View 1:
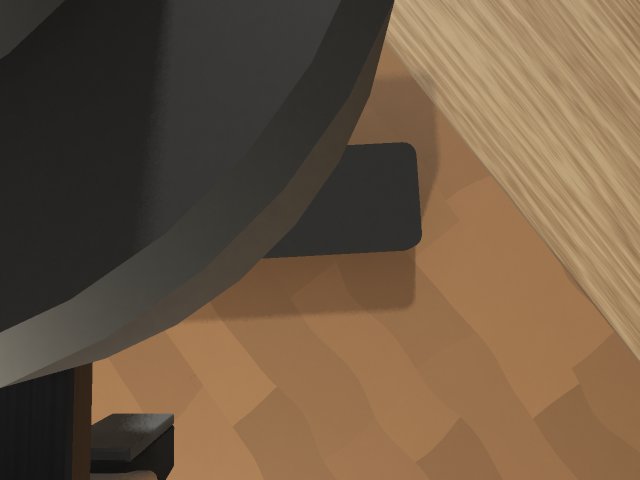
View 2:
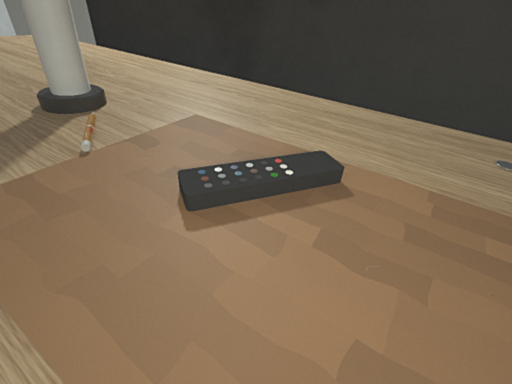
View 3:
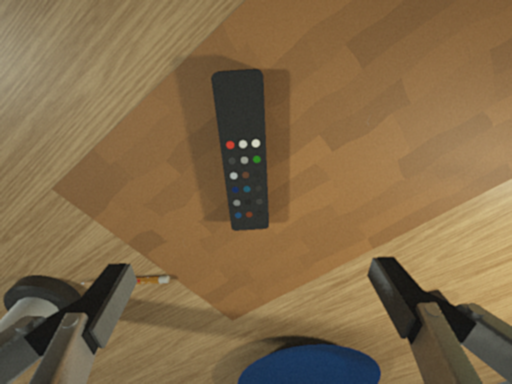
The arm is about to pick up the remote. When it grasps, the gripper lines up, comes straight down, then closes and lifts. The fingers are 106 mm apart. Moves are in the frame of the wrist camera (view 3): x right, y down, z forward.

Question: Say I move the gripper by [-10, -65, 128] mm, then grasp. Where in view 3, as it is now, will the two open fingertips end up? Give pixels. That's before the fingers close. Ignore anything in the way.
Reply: [190, 162] and [297, 160]

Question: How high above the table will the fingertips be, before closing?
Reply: 14 mm

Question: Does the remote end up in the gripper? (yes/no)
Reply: yes
